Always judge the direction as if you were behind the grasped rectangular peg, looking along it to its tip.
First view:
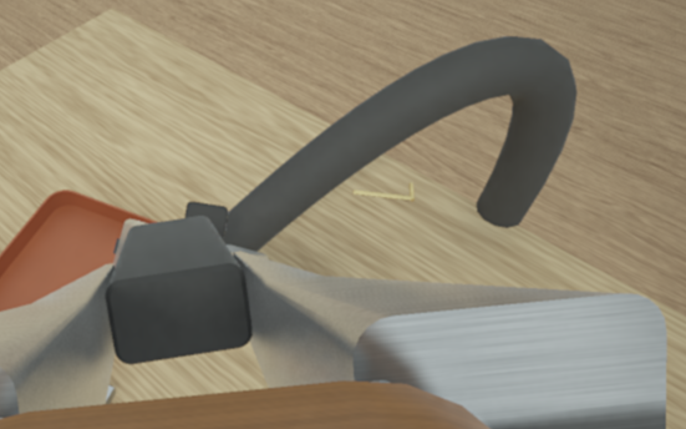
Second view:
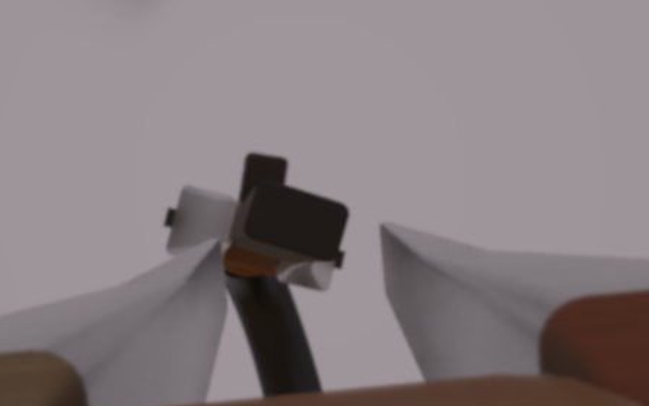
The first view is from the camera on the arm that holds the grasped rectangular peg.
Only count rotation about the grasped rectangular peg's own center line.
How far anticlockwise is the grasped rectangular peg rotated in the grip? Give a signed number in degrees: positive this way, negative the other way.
3
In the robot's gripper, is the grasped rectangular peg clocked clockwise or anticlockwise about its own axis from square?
anticlockwise
